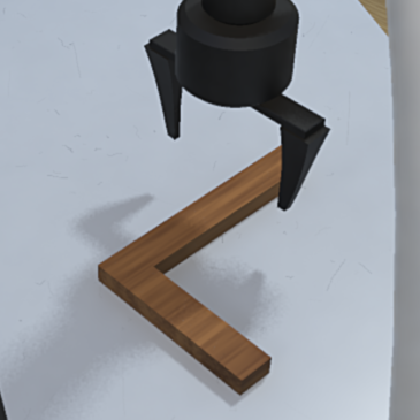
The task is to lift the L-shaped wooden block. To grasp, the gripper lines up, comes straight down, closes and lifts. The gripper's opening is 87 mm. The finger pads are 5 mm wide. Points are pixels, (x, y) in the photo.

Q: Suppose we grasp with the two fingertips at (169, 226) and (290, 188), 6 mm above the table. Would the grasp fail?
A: Yes
